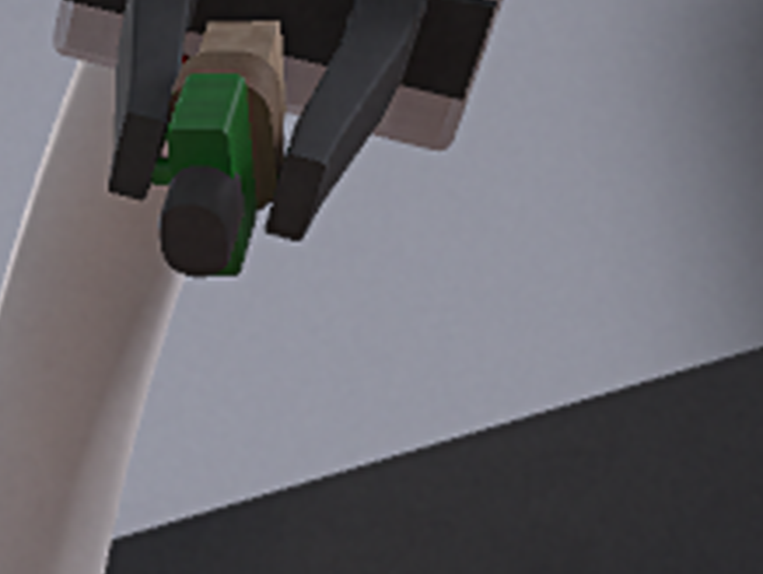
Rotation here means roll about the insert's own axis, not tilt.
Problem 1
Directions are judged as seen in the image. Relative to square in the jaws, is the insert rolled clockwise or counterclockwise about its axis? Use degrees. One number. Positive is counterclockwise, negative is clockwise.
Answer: 17.2
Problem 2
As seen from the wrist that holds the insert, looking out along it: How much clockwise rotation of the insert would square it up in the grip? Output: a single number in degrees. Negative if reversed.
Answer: -17.2
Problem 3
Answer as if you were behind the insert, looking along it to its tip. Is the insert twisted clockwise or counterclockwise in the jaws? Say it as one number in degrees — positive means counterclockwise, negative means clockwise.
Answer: -17.2
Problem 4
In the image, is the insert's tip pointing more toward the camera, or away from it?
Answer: toward
